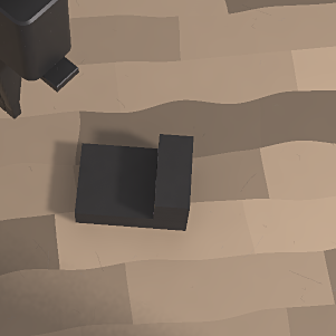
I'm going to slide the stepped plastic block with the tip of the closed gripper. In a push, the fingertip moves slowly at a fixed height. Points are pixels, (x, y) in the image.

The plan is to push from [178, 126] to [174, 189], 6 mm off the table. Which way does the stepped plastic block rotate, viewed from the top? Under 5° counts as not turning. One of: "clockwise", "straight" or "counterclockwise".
clockwise
